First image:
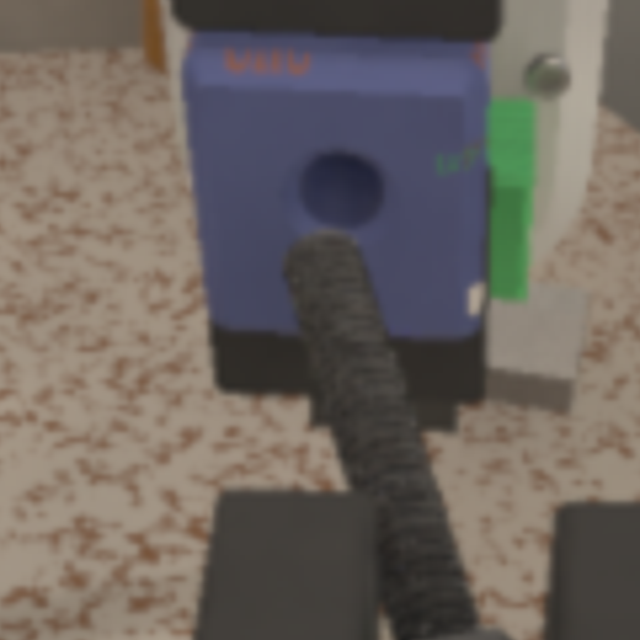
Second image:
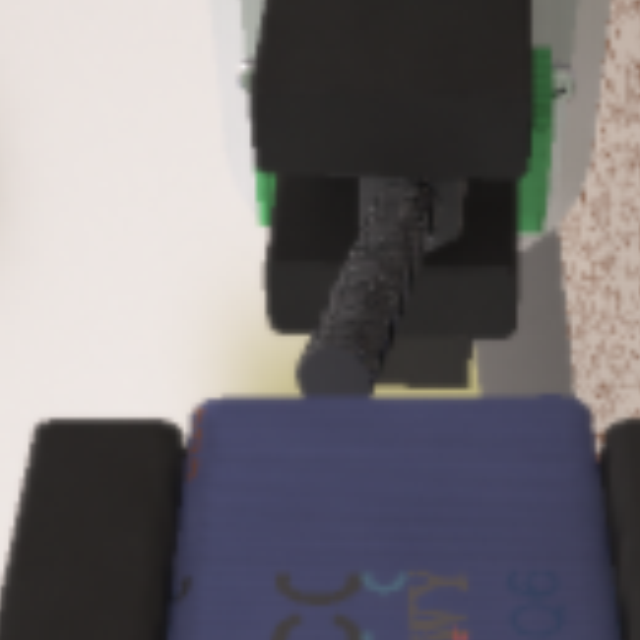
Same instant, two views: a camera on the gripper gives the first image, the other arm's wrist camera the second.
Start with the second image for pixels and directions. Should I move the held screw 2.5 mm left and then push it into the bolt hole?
Not yet. That move goes the wrong way. Swing the held screw's back end 10° left and 17° closer to the camera, pivoting on its tip. Shift the held screw 2.5 mm right. Then slide it straight in.
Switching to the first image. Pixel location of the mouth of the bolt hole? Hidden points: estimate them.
(340, 200)
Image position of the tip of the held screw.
(321, 258)
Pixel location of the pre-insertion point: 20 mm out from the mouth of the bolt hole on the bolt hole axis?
(318, 361)
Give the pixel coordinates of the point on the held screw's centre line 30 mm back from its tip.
(425, 592)
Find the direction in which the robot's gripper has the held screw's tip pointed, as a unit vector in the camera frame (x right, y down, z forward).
[-0.27, -0.83, 0.48]
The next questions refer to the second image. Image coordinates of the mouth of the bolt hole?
(367, 500)
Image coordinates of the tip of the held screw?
(334, 381)
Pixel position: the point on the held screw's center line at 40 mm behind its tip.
(415, 191)
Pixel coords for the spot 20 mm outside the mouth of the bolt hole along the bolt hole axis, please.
(368, 305)
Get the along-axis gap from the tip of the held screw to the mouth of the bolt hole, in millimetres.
11.3 mm
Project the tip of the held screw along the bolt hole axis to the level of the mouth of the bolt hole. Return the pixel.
(331, 496)
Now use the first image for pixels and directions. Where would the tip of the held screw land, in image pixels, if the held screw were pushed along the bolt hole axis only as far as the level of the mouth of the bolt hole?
(333, 172)
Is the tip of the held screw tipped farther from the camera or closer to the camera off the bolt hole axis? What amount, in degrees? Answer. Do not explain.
closer, 7°
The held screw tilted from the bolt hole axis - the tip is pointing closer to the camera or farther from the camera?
closer
